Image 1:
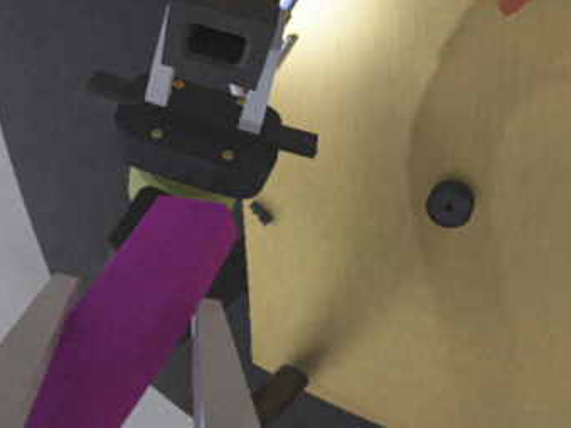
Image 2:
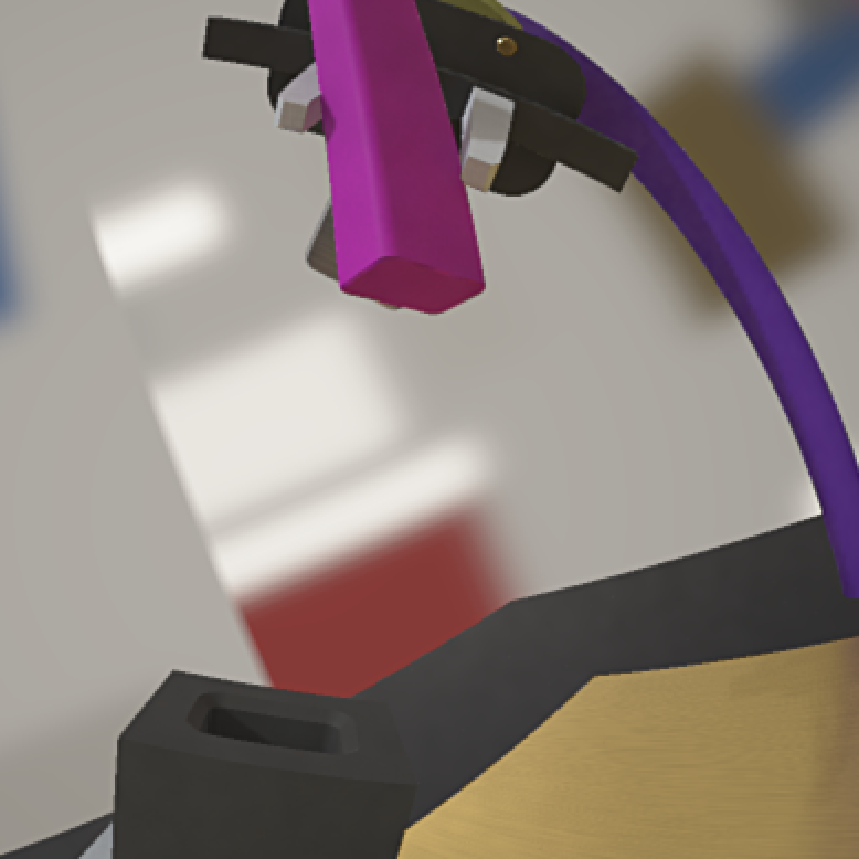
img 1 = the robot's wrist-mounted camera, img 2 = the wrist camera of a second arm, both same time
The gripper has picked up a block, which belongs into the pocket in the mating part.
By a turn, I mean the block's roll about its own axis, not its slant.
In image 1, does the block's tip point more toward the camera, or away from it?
away

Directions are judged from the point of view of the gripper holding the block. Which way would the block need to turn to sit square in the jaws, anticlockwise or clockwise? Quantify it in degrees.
27.7° clockwise

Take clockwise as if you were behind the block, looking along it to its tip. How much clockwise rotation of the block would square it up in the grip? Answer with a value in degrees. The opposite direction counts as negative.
27.7

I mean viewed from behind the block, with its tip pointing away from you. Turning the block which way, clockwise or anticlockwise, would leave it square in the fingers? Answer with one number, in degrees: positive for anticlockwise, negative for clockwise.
-27.7

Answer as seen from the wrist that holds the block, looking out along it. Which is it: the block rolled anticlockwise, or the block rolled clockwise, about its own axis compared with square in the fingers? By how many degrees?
27.7° anticlockwise
